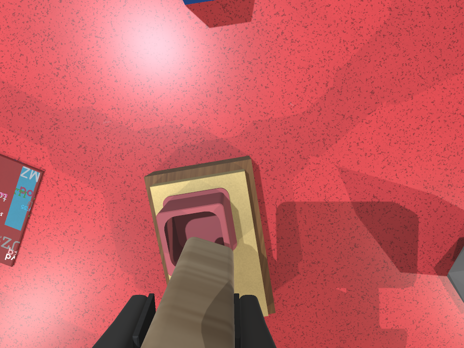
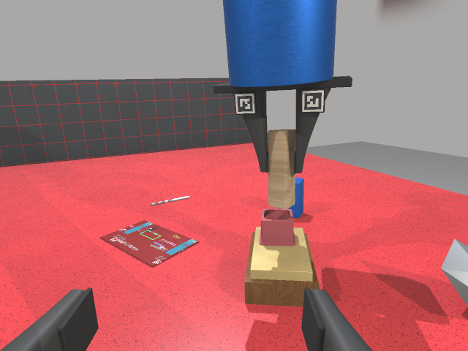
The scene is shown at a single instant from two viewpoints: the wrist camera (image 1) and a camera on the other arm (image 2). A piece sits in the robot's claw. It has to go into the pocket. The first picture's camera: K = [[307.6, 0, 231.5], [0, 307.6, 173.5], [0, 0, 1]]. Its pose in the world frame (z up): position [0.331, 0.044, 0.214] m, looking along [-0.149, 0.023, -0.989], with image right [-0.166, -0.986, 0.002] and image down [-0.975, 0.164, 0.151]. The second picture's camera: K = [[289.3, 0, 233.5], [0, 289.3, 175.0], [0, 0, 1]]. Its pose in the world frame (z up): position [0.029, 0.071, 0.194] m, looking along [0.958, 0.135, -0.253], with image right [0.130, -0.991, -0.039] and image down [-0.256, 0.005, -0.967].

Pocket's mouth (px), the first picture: (195, 240)
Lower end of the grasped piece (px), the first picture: (204, 264)
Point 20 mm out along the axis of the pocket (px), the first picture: (188, 260)
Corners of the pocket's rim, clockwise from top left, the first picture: (161, 218), (217, 209), (227, 262), (172, 271)
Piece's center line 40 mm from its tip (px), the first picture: (191, 327)
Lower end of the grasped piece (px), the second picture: (281, 204)
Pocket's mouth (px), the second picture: (276, 214)
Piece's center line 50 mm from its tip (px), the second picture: (282, 150)
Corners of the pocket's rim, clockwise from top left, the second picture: (264, 209), (289, 209), (290, 219), (263, 219)
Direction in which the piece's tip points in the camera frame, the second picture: [0.03, 0.97, 0.23]
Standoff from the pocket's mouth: 11.8 mm
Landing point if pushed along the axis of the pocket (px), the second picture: (281, 216)
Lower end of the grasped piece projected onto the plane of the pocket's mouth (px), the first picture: (207, 252)
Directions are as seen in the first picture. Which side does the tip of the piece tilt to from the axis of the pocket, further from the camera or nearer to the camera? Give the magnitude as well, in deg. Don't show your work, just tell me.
Further, 1.4°
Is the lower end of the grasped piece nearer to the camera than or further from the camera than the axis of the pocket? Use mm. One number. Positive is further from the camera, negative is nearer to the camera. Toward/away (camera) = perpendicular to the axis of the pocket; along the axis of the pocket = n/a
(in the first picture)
3.7
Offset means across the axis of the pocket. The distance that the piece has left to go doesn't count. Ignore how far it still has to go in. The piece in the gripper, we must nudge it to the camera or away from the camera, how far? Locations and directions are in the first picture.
To the camera, 3.7 mm.
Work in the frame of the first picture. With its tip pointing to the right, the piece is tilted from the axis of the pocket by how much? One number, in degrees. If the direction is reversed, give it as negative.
0.5
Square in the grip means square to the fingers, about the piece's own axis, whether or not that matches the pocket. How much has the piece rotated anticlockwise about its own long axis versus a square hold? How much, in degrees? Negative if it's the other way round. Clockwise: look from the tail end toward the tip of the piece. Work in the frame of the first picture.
-17.8
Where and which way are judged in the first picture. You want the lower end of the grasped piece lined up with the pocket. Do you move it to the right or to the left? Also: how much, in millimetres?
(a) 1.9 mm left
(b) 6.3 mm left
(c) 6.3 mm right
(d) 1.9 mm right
b
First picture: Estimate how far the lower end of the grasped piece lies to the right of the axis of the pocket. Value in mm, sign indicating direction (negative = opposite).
6.3
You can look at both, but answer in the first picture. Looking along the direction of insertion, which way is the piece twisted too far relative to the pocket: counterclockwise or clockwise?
clockwise
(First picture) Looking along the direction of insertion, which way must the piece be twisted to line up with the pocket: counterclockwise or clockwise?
counterclockwise
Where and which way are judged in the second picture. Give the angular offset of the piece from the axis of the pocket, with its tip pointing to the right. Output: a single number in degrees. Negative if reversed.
-0.1
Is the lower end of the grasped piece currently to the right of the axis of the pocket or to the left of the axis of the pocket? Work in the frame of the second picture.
Right
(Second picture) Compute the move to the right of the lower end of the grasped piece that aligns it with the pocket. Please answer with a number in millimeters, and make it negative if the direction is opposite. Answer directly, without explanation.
-4.4
